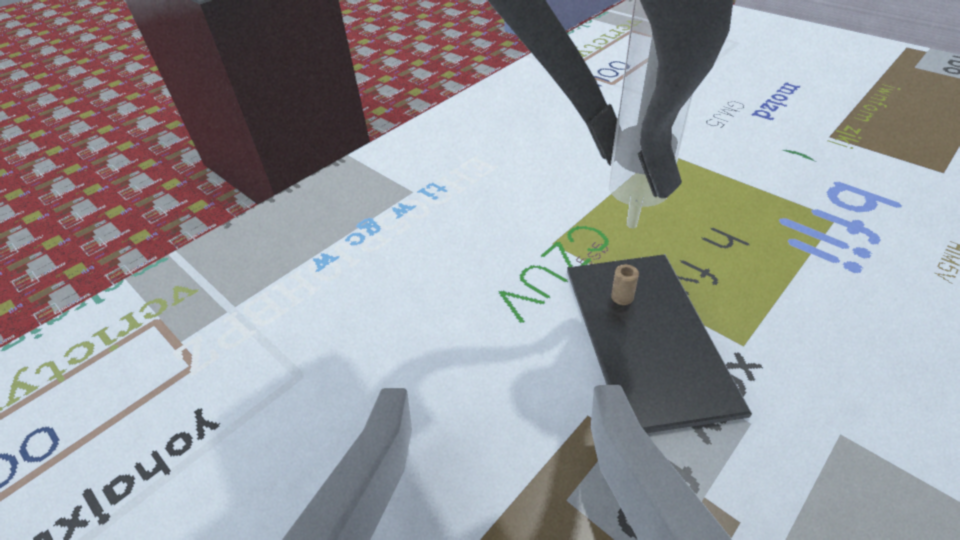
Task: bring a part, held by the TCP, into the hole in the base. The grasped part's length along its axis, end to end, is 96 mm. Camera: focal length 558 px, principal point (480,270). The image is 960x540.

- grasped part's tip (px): (631,225)
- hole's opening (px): (627,271)
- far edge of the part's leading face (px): (632,221)
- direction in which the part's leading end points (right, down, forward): [0.05, 0.70, 0.71]
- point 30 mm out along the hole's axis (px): (640,203)
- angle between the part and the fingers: 28°
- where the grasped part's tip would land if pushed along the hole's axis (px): (623,272)

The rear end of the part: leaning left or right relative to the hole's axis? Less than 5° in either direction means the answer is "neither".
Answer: neither

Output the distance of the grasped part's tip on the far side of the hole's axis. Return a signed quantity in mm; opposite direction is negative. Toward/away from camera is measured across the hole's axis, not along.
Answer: -0.5
